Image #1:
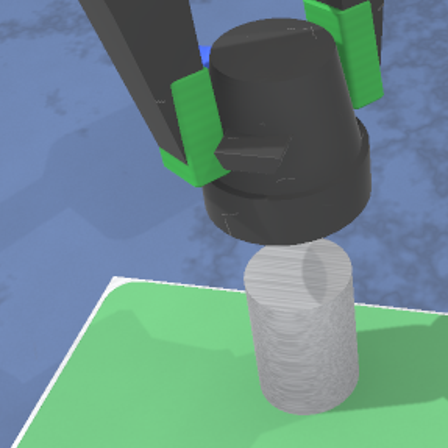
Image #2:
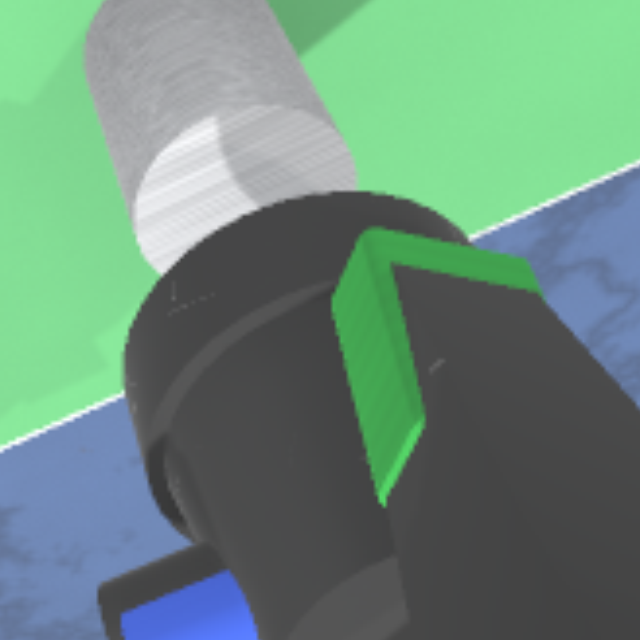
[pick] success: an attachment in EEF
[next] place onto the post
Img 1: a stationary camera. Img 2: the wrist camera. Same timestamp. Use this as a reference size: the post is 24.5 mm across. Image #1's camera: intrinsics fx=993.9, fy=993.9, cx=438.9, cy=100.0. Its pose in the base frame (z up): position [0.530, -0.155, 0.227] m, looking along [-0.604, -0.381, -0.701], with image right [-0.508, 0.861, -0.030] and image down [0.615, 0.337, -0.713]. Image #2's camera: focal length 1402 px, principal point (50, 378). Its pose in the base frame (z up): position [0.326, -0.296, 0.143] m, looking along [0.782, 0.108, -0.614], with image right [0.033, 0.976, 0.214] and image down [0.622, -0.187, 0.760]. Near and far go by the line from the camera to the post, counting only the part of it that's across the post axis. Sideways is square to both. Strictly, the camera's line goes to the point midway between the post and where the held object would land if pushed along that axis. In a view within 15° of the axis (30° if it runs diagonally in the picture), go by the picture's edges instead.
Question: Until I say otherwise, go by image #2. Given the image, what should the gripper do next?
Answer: It's lined up and straight, so guide it straight on.
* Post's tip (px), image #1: (298, 271)
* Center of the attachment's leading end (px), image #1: (288, 190)
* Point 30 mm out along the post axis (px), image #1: (286, 167)
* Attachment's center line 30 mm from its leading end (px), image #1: (275, 72)
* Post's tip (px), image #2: (245, 205)
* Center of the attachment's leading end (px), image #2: (306, 347)
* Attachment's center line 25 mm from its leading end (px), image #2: (390, 543)
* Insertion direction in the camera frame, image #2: [-0.14, -0.65, 0.74]
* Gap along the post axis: 23.8 mm
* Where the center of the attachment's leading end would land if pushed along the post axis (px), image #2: (245, 205)
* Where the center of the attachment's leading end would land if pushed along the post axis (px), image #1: (298, 271)
